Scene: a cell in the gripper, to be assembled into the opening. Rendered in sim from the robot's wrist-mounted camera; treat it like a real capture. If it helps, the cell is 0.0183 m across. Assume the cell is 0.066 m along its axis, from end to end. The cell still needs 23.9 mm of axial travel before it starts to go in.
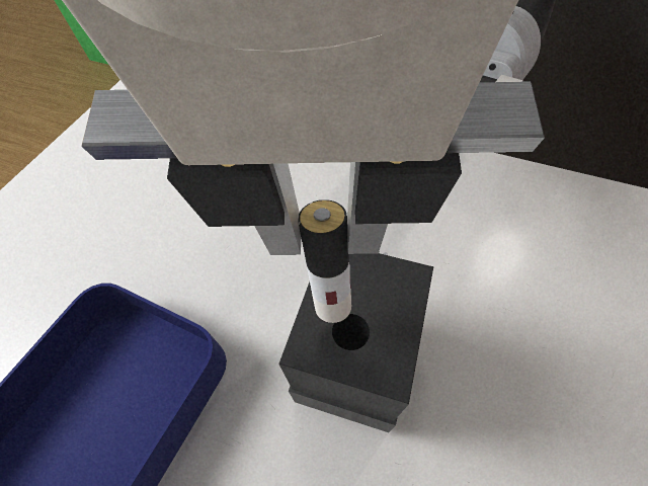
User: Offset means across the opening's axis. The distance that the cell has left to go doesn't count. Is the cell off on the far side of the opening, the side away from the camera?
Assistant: Yes
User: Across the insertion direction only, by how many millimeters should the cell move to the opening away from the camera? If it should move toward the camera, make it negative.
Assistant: -4 mm
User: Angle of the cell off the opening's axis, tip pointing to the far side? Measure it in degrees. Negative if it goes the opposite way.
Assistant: -8
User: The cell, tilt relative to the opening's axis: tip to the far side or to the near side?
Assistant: near side
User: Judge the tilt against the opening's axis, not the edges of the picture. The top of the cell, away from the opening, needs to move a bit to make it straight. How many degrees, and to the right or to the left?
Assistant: 3° to the right
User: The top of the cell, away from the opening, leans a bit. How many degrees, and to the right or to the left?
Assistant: 3° to the left
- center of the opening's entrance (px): (350, 331)
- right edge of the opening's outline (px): (369, 332)
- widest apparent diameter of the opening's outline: 38 px
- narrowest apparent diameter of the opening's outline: 36 px
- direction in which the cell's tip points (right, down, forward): [0.06, 0.64, 0.77]
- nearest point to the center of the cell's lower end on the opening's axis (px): (351, 315)
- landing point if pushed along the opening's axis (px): (334, 323)
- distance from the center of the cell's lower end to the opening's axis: 10 mm
